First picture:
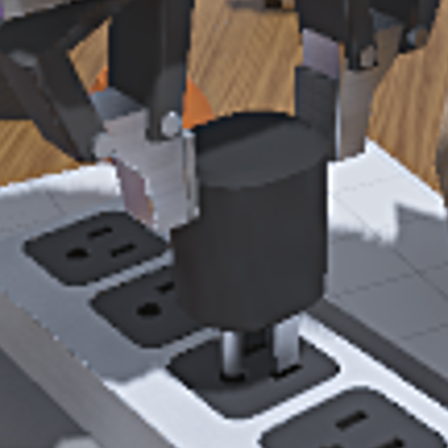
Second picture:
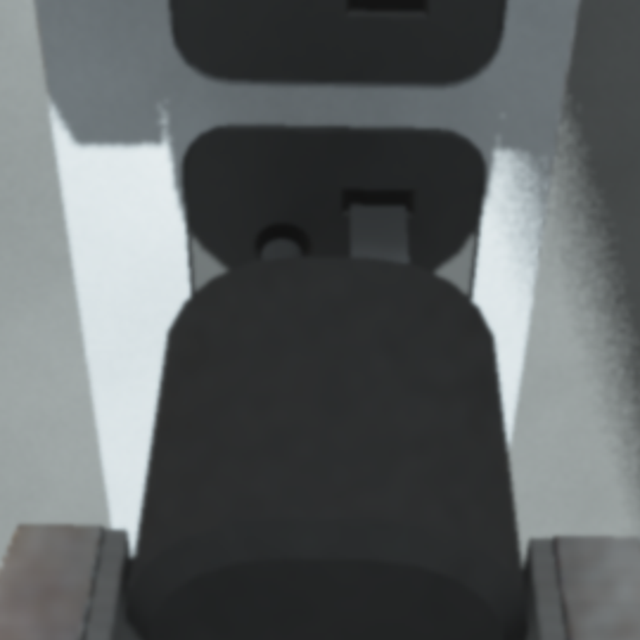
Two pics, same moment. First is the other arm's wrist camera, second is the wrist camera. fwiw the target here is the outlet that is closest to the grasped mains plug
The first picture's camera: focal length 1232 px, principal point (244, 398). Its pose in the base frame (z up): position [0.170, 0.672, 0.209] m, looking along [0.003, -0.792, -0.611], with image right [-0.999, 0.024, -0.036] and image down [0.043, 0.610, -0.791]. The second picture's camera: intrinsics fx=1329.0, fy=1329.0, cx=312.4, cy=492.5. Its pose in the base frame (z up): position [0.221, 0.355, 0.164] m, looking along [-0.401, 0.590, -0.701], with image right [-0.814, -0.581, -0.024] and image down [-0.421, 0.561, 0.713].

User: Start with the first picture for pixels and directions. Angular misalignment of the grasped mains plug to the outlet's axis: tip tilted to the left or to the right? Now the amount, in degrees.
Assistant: Left, 1°

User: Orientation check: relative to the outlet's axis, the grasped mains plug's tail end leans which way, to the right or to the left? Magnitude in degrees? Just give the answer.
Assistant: Right, 1°
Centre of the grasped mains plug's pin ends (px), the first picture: (252, 362)
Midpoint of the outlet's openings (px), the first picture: (252, 366)
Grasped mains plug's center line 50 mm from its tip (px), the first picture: (247, 176)
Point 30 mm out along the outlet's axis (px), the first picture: (248, 260)
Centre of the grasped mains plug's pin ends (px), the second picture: (331, 254)
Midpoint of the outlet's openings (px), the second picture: (332, 248)
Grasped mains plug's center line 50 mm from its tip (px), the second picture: (326, 579)
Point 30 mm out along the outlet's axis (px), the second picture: (328, 418)
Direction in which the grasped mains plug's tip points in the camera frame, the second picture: [0.02, -0.72, 0.69]
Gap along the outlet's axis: 1 mm
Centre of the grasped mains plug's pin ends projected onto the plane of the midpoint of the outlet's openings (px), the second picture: (332, 248)
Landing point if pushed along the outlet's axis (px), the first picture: (252, 366)
